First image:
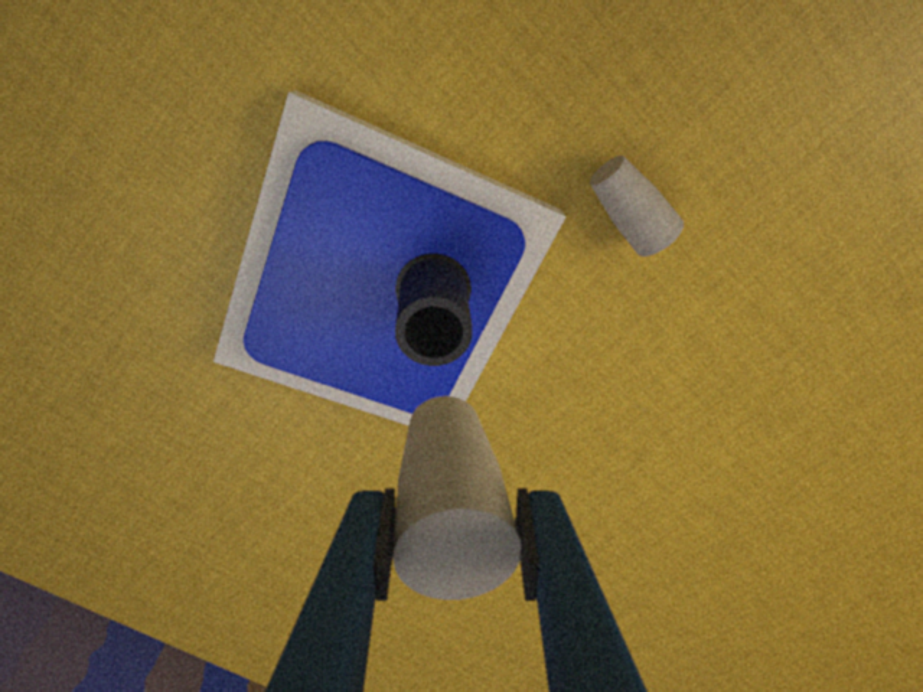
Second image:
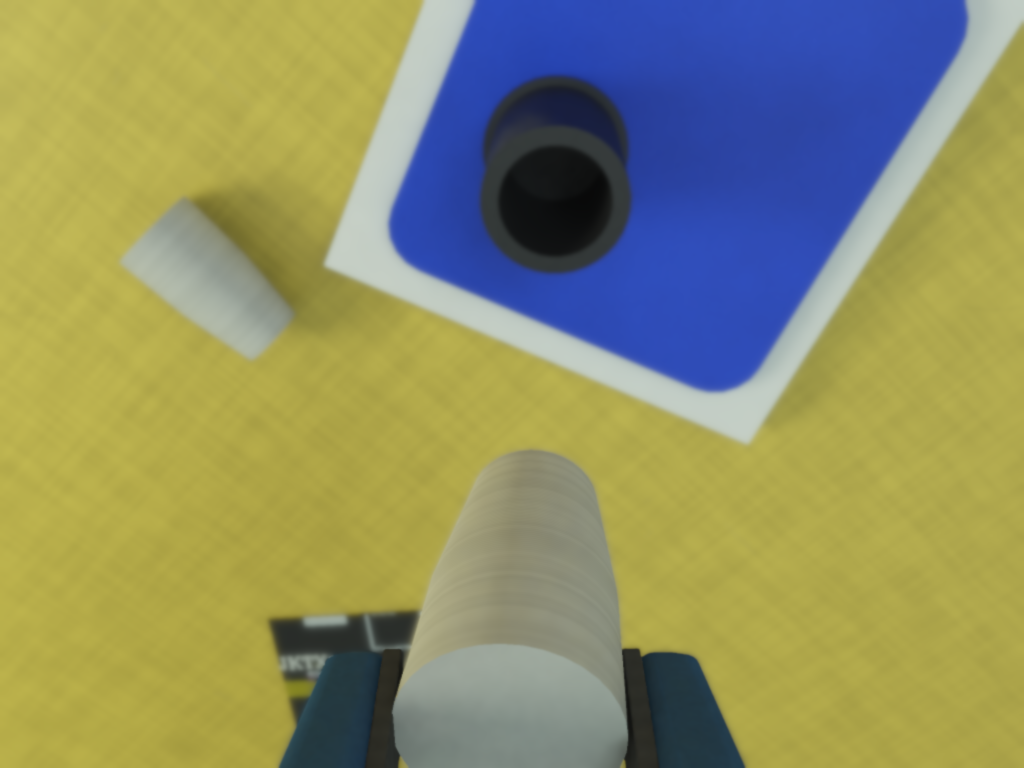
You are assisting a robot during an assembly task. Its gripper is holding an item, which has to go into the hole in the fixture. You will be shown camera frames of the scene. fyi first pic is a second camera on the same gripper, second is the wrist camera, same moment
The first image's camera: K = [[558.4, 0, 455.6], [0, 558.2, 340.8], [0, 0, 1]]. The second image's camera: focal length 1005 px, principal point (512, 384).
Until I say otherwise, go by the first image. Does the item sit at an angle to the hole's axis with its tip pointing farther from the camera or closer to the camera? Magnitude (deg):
Farther, 1°
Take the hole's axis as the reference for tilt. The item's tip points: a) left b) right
a
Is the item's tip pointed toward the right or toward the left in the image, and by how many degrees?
Toward the left, 2°
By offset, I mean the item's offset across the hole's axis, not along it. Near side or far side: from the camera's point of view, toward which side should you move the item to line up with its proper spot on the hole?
Far side
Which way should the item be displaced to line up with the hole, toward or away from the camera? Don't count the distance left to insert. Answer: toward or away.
away
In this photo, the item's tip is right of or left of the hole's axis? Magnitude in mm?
Right, 2.4 mm
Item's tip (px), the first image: (444, 425)
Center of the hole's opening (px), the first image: (433, 332)
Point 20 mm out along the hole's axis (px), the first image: (434, 360)
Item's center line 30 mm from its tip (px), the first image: (454, 521)
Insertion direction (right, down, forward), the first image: [-0.04, -0.48, 0.87]
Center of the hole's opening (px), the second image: (555, 202)
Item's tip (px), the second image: (534, 503)
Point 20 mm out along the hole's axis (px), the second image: (555, 236)
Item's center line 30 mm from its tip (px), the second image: (515, 672)
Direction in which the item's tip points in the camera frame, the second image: [0.08, -0.47, 0.88]
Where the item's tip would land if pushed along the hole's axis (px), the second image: (541, 284)
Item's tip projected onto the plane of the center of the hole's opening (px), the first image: (439, 291)
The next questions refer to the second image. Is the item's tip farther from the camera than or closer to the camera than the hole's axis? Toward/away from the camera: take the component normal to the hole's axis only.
Farther
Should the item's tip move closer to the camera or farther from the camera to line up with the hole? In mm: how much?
Closer, 16.4 mm
